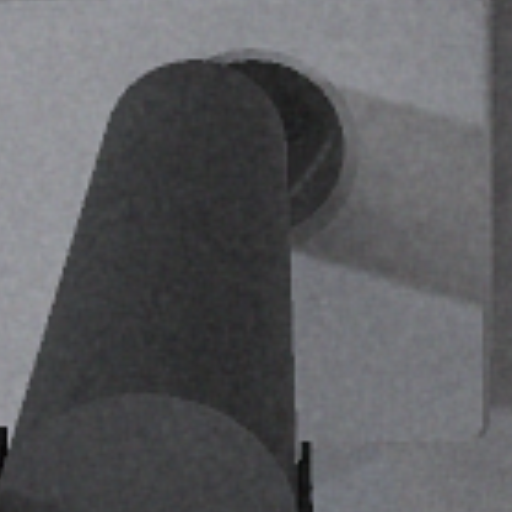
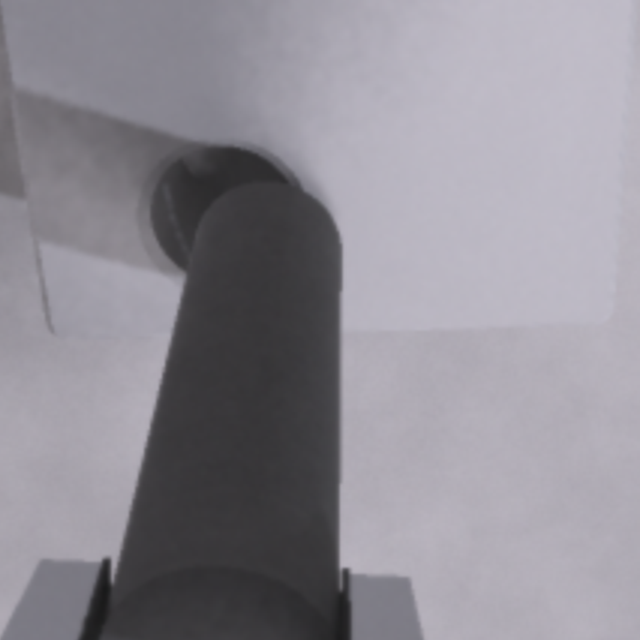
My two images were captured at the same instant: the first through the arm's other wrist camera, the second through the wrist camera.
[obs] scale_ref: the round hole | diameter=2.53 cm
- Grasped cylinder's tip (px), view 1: (195, 149)
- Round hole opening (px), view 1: (253, 153)
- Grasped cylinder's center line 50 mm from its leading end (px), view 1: (177, 287)
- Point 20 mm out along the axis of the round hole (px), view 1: (252, 200)
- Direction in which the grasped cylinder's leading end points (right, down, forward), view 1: [-0.02, -0.36, 0.93]
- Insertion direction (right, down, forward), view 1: [-0.02, -0.36, 0.93]
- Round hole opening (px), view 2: (224, 221)
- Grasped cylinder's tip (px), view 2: (268, 251)
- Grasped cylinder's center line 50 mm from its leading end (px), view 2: (250, 402)
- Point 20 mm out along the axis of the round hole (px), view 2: (214, 271)
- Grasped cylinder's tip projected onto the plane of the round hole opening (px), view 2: (270, 236)
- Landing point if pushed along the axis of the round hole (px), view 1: (197, 136)
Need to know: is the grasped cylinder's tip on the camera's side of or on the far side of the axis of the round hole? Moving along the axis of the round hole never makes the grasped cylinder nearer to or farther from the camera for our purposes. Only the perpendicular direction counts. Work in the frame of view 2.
Far side
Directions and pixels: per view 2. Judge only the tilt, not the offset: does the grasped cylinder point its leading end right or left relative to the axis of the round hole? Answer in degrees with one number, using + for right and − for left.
0.0
